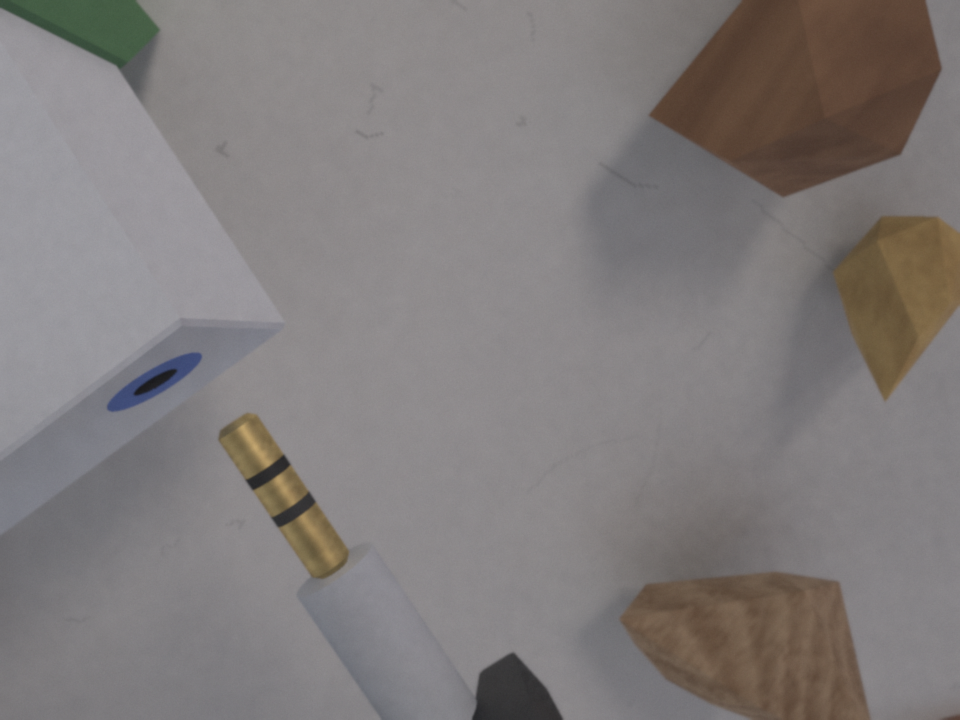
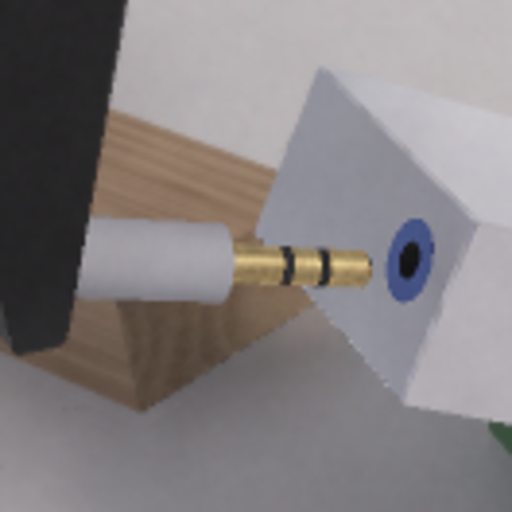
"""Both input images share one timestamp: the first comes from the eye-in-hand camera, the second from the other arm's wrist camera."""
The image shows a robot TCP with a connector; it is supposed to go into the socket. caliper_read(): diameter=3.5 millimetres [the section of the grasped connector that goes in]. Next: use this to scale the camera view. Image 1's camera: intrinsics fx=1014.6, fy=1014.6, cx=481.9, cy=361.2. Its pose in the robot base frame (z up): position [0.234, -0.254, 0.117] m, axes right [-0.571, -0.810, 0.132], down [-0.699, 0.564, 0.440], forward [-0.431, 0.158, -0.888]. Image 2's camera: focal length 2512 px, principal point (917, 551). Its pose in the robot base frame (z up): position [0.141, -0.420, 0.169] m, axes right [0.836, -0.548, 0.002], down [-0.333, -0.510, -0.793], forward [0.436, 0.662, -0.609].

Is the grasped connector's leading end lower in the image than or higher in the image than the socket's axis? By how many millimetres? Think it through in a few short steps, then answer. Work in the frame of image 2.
Tip at (367, 269), socket at (409, 260)
Gap along the axis ≈ 6.0 mm
Pushed straight in, it lands at (422, 281)
Its miss has a component of 18.2 px down in the image
Scale that way ≈ 10.6 px/mm
Offset = 18.2 / 10.6 = 1.7 mm
=> lower, 1.7 mm
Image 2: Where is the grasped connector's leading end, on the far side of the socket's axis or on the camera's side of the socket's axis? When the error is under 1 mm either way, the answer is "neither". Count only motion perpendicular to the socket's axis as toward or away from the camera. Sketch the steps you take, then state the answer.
Image 2: tip at (367, 269), socket at (409, 260)
Image 1: tip at (233, 421), socket at (155, 381)
Let g be the gap along the axis, d the offset away from image 2's camera, and s the offset downward in image 2
s ≈ 1.7 mm
In image 2 it looks 3.6 mm out along the axis: 0.86 g + 0.51 d = 3.6
In image 1 it looks 3.3 mm across the axis (right is positive): -0.71 d + 0.7 s = 3.3
Solving: g = 5.9 mm, d = -3.0 mm
=> camera's side
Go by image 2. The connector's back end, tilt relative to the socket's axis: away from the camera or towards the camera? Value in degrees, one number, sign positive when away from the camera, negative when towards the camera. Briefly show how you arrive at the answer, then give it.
If it were straight, the connector would be seen about 60° from end-on
It's seen about 67° from end-on
Its back end leans 67 - 60 = 7° away from the camera, so its tip points towards the camera
=> +7
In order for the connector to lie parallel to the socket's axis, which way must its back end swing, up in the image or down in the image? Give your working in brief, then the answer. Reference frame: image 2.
Tip at (367, 269)
20 mm back along its center line: (154, 260)
If it were straight, that would be at (169, 224)
The difference has a component of 38.5 px down in the image
At about 11.44 px/mm, that's 38.5 / 11.44 = 3.4 mm
Its back end leans asin(3.4 / 20) = 10° that way, so its tip points up in the image
=> up
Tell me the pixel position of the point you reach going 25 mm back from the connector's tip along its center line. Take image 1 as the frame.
(410, 681)
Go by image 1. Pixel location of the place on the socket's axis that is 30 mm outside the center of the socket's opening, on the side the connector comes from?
(368, 713)
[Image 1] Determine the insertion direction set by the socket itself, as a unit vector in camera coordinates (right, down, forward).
[-0.56, -0.83, 0.08]
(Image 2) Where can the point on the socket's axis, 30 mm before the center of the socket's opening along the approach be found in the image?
(116, 192)
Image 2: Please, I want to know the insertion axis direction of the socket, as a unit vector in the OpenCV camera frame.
[0.72, 0.12, 0.69]
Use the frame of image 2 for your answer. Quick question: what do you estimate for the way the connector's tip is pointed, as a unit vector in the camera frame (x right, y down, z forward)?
[0.82, -0.02, 0.57]
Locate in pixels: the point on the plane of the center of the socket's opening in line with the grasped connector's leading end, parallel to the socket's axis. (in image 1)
(192, 357)
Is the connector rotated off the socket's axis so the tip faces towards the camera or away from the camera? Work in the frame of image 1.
towards
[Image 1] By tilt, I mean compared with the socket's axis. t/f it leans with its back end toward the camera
false
